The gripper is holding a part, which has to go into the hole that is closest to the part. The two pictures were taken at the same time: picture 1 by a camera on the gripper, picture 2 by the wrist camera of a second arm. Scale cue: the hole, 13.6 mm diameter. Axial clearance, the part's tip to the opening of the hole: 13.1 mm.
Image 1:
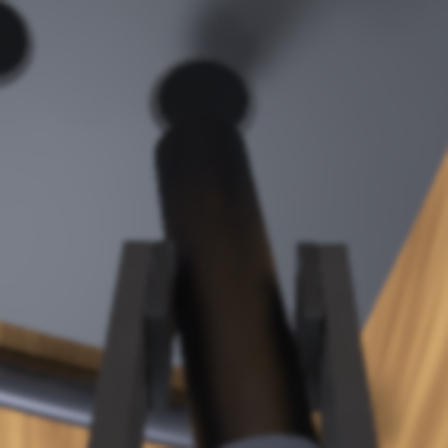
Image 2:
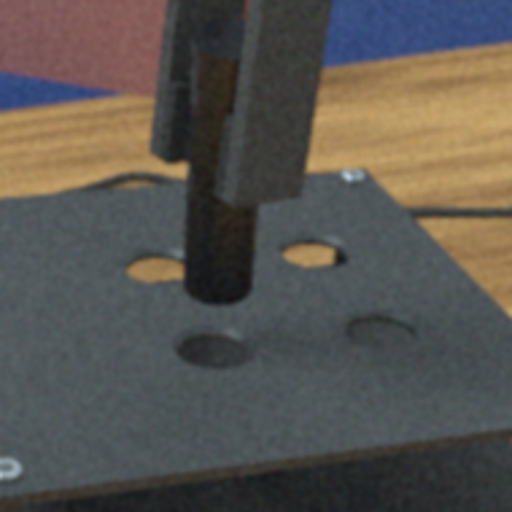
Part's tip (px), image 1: (200, 153)
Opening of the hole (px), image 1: (203, 104)
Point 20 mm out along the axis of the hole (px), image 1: (198, 180)
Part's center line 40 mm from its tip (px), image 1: (244, 385)
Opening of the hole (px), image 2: (214, 346)
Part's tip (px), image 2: (217, 283)
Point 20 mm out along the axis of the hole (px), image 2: (221, 249)
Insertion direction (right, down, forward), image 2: [-0.06, 0.91, 0.42]
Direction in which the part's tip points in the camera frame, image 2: [-0.04, 0.80, 0.59]
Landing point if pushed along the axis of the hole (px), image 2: (213, 347)
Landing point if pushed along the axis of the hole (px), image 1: (203, 106)

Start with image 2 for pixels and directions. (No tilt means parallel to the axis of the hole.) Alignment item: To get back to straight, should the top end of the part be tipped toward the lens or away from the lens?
The top end should be tipped 12° away from the lens.

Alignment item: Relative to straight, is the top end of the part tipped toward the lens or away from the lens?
The top end is tipped 12° toward the lens.
